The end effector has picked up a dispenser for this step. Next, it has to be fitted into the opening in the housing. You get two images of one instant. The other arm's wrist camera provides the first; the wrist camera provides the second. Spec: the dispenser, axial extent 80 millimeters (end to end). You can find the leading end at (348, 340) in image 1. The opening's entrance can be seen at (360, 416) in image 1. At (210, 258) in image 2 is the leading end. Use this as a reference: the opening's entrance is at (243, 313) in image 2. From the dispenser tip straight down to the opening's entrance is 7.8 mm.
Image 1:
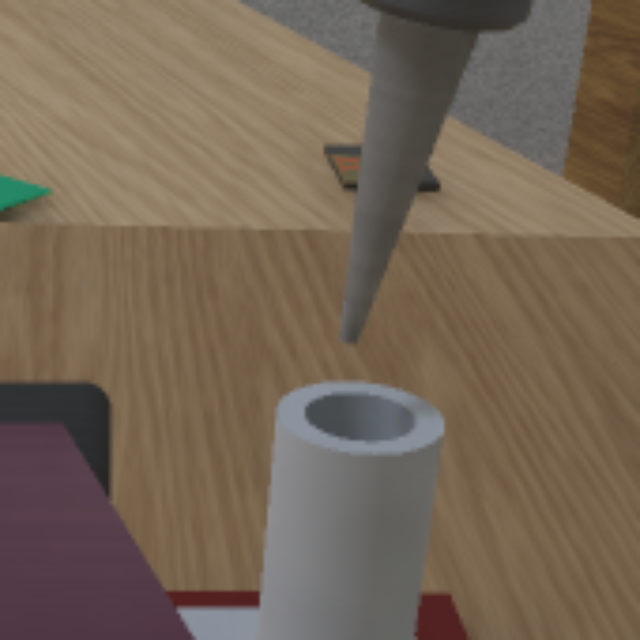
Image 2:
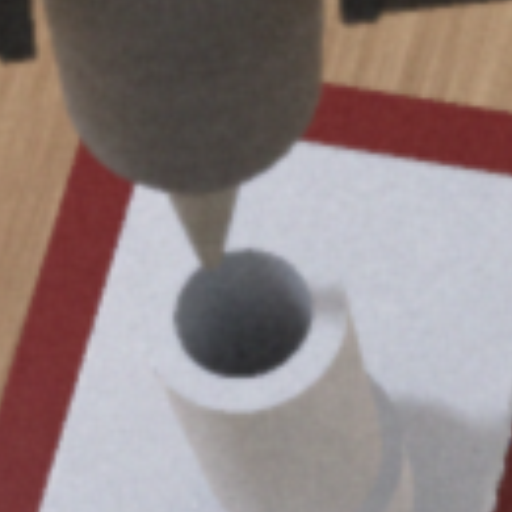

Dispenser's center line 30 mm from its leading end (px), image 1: (425, 37)
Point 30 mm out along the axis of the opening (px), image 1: (394, 120)
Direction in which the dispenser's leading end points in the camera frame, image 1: [-0.16, 0.86, 0.49]
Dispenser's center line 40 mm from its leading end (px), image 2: (187, 28)
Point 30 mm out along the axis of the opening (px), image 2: (183, 144)
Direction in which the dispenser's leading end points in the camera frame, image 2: [0.09, 0.25, 0.96]
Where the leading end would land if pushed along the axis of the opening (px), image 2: (224, 297)
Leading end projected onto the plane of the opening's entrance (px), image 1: (340, 411)

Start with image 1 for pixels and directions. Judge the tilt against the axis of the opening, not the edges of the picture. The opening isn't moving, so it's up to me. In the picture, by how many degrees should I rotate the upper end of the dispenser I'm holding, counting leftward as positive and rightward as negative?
7°

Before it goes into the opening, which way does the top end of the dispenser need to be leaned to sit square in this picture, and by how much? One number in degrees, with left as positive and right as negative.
7°

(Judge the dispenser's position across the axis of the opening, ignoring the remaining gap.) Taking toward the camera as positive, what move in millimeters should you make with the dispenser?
0.6 mm
